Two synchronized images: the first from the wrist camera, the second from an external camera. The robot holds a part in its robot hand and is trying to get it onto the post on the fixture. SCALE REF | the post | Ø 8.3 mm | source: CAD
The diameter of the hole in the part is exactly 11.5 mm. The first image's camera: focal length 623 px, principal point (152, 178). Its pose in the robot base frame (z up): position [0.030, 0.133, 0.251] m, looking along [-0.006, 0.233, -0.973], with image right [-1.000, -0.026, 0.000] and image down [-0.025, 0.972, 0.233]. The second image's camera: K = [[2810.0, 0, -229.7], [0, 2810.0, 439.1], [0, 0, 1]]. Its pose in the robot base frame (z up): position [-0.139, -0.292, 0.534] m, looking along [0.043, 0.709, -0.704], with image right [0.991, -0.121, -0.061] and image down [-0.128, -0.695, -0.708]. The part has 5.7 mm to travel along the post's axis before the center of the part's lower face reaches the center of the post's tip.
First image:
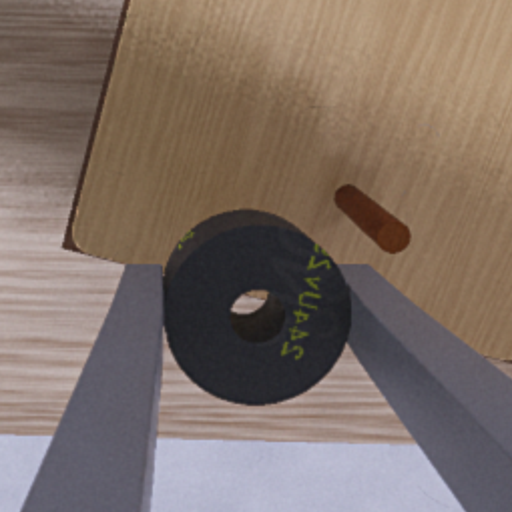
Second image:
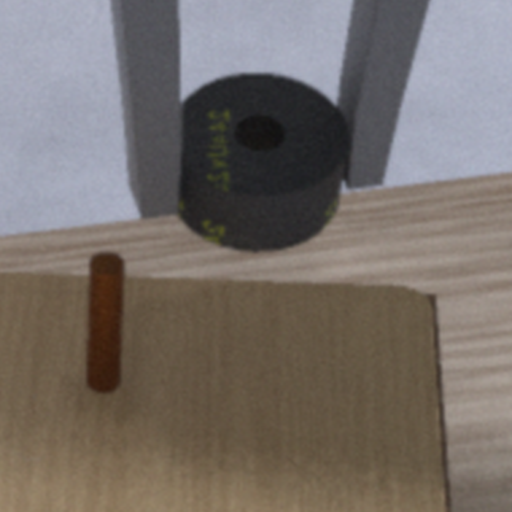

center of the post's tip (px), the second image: (107, 263)
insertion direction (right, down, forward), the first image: [0.00, -0.23, 0.97]
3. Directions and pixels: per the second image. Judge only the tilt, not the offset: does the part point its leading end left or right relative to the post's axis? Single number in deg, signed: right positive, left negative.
-1
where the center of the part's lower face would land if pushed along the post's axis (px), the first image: (240, 280)
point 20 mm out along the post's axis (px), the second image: (109, 196)
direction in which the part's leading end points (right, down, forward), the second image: [0.05, 0.63, 0.78]
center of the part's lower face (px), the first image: (244, 290)
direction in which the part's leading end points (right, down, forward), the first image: [-0.01, -0.12, 0.99]
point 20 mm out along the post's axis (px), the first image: (429, 268)
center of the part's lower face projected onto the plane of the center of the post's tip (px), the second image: (252, 209)
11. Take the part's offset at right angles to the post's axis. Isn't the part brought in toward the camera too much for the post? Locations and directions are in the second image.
No
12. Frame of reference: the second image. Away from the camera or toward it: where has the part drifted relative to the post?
Away from it
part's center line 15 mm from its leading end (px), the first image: (254, 311)
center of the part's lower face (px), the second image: (253, 190)
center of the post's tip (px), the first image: (394, 237)
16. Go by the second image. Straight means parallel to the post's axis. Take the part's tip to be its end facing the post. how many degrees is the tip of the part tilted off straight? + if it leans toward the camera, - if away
-6°
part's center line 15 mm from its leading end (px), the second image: (258, 144)
